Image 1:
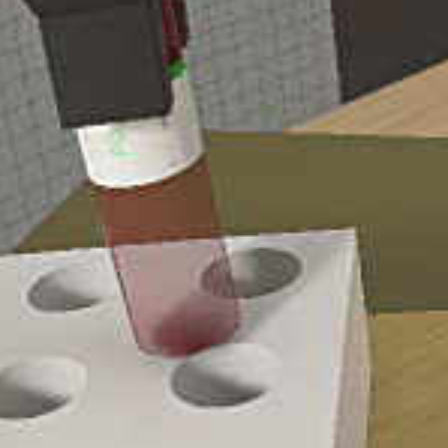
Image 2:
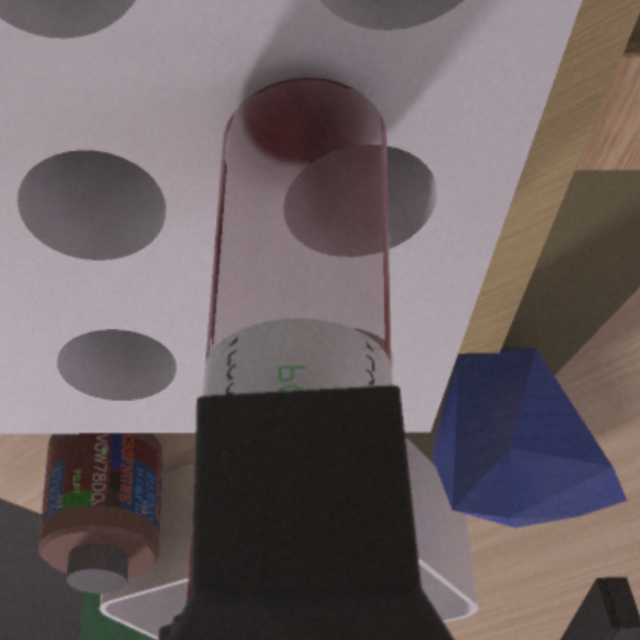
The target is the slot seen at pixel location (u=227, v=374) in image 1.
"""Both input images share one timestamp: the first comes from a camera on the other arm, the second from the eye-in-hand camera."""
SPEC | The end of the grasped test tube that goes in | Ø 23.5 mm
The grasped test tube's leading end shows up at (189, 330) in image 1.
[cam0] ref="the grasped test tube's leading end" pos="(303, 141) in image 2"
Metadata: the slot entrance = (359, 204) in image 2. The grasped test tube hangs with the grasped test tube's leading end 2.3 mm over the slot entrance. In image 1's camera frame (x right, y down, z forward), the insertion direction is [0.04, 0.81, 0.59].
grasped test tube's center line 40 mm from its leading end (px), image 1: (146, 164)
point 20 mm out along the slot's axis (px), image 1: (211, 291)
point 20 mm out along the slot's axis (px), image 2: (367, 304)
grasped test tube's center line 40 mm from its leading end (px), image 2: (296, 369)
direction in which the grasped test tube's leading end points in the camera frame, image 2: [0.08, -0.90, 0.43]
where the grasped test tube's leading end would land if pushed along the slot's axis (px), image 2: (303, 130)
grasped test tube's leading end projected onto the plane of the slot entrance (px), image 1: (190, 339)
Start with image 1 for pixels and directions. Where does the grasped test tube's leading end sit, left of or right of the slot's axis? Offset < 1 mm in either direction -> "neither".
left
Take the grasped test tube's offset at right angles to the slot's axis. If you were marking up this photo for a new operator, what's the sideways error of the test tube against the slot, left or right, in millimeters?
Left, 6.1 mm
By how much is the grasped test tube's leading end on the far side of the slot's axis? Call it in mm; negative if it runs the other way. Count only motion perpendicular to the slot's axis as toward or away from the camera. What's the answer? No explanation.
16.8
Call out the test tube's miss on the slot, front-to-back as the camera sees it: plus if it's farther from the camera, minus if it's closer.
+16.8 mm
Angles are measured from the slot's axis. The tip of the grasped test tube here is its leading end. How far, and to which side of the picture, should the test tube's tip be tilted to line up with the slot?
3.3° to the left
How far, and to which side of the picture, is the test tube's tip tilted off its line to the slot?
3.3° to the right
